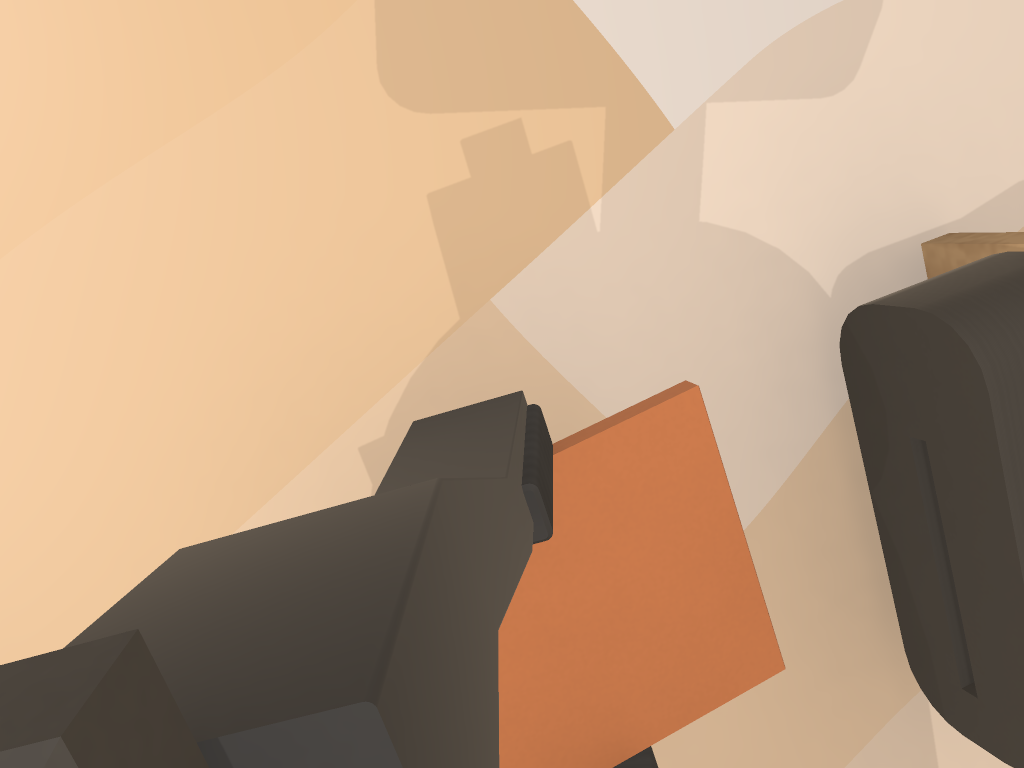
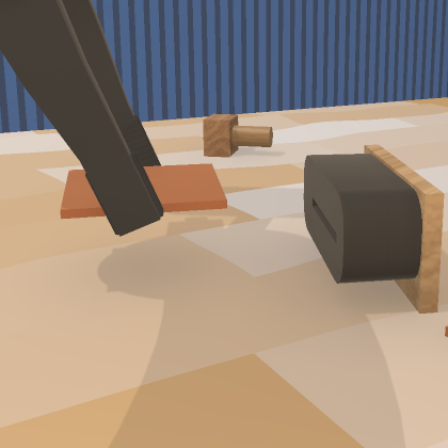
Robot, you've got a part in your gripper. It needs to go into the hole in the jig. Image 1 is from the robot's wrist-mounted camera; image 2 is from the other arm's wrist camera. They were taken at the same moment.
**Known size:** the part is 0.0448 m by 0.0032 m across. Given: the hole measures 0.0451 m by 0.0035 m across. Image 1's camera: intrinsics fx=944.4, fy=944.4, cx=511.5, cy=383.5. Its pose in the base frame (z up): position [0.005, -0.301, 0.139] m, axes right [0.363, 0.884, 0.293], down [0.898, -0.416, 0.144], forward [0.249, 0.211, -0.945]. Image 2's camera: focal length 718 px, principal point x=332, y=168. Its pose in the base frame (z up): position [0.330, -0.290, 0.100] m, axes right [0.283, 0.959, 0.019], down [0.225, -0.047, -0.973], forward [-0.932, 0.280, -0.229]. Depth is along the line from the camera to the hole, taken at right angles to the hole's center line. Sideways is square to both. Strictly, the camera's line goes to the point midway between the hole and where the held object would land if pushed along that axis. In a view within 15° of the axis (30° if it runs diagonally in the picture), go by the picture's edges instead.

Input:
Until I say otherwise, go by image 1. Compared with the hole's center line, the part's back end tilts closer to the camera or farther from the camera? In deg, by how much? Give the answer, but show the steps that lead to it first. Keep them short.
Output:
Leading end at x=738, y=530
30 mm back along its center line: x=542, y=633
If it were straight, that would be at x=536, y=618
The difference has a component of 1.8 px farther from the camera
At about 1.4 px/mm, that's 1.8 / 1.4 = 1.3 mm
Its back end leans asin(1.3 / 30) = 2° that way, so its leading end points closer to the camera
So: 2 degrees farther
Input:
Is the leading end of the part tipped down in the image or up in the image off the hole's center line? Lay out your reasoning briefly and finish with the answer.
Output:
Leading end at x=738, y=530
30 mm back along its center line: x=542, y=633
If it were straight, that would be at x=536, y=618
The difference has a component of 15.4 px down in the image
At about 8.07 px/mm, that's 15.4 / 8.07 = 1.9 mm
Its back end leans asin(1.9 / 30) = 4° that way, so its leading end points up in the image
So: Up
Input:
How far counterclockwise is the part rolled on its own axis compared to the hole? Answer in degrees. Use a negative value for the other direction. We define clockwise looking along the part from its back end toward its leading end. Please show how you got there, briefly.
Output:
Across its leading end, its midline runs from x=693, y=382 to x=779, y=663
Matched to the hole, that would run from x=687, y=380 to x=786, y=668
So it's rolled about 4° clockwise
So: -4
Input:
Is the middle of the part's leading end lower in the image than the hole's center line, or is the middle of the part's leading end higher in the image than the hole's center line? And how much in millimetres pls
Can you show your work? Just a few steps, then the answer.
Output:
Leading end at x=738, y=530, hole at x=944, y=570
Gap along the axis ≈ 35.7 mm
Pushed straight in, it lands at x=952, y=436
Its miss has a component of 118.5 px up in the image
Scale that way ≈ 7.01 px/mm
Offset = 118.5 / 7.01 = 16.9 mm
So: 16.9 mm higher
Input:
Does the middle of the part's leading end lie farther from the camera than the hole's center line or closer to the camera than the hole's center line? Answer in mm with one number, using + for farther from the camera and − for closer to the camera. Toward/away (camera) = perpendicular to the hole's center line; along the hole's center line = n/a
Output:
-19.4
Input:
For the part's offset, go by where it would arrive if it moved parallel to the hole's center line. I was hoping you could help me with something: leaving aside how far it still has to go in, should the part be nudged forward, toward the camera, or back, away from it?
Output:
back
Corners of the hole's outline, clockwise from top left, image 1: x=909, y=436, x=925, y=441, x=977, y=698, x=961, y=688
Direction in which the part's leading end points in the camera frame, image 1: [0.89, -0.41, 0.21]
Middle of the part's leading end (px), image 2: x=219, y=184
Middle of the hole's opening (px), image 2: x=323, y=218
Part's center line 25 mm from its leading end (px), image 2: x=151, y=187
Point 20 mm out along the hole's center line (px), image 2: x=268, y=221
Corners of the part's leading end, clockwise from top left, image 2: x=212, y=163, x=227, y=199, x=227, y=208, x=212, y=170
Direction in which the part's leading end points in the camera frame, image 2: [0.96, -0.05, 0.27]
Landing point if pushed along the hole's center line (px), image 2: x=312, y=181
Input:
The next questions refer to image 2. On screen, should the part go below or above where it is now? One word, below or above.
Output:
below
